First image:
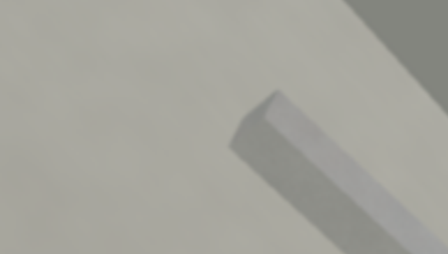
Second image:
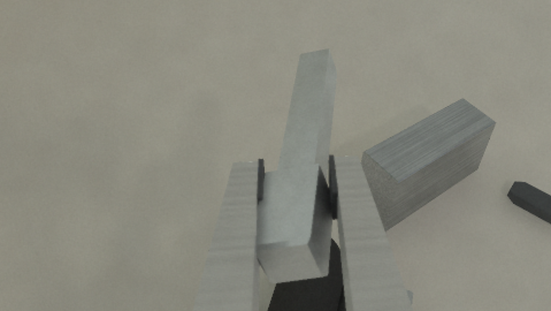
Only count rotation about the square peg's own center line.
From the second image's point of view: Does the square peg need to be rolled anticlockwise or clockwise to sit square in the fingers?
clockwise
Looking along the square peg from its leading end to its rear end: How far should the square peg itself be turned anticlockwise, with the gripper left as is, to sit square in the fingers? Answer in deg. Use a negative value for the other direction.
16.0
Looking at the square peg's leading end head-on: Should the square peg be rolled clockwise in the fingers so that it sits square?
no
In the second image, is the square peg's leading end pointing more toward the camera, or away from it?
away
